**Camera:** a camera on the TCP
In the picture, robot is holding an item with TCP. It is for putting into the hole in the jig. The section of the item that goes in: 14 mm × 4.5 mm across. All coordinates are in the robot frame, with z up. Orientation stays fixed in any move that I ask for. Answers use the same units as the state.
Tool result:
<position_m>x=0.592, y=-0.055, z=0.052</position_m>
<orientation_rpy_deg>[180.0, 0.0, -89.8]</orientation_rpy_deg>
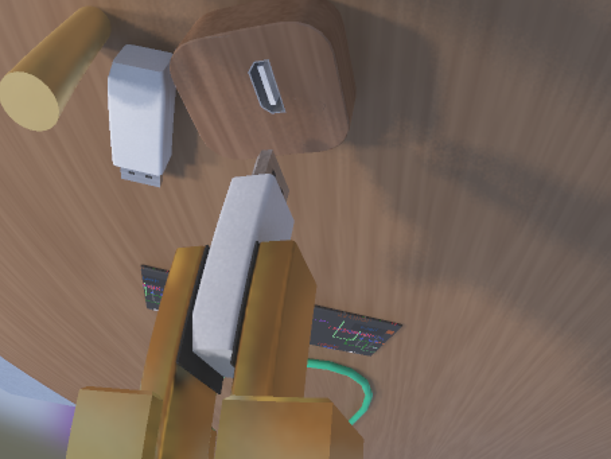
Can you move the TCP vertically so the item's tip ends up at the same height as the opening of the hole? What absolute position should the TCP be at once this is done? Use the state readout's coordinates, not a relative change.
x=0.592, y=-0.055, z=0.042
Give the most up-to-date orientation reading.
[180.0, 0.0, -89.8]
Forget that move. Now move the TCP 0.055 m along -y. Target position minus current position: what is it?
x=0.000, y=-0.055, z=0.000
